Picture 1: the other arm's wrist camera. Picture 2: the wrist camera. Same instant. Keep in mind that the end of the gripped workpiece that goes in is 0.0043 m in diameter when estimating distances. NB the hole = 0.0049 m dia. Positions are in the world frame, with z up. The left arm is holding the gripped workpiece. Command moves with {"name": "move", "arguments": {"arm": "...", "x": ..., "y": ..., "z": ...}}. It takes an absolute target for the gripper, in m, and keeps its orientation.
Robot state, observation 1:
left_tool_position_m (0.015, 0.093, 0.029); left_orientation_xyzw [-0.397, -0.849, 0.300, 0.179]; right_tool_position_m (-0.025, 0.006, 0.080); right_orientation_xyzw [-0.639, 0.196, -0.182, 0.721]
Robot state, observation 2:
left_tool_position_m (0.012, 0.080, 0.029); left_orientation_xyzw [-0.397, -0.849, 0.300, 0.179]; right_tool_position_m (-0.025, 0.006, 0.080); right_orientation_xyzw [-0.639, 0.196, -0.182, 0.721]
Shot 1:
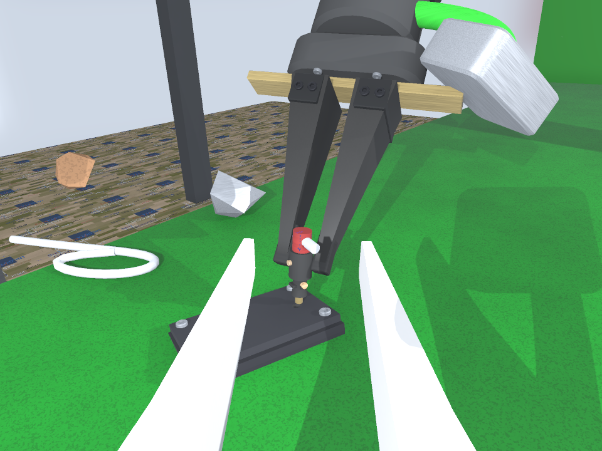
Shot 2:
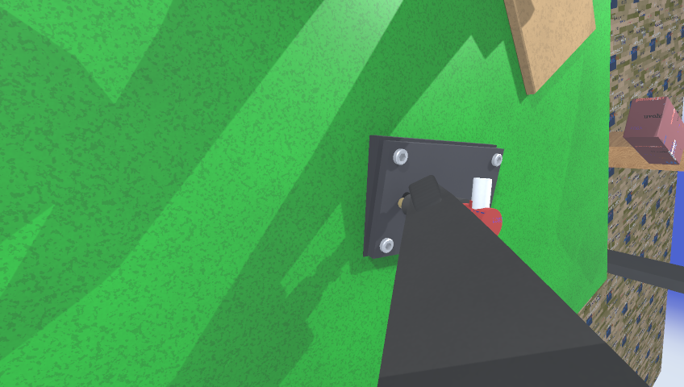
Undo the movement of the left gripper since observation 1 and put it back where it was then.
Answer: {"name": "move", "arguments": {"arm": "left", "x": 0.015, "y": 0.093, "z": 0.029}}

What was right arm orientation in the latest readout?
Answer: [-0.639, 0.196, -0.182, 0.721]

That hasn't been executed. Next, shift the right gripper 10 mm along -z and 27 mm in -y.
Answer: {"name": "move", "arguments": {"arm": "right", "x": -0.025, "y": -0.021, "z": 0.070}}
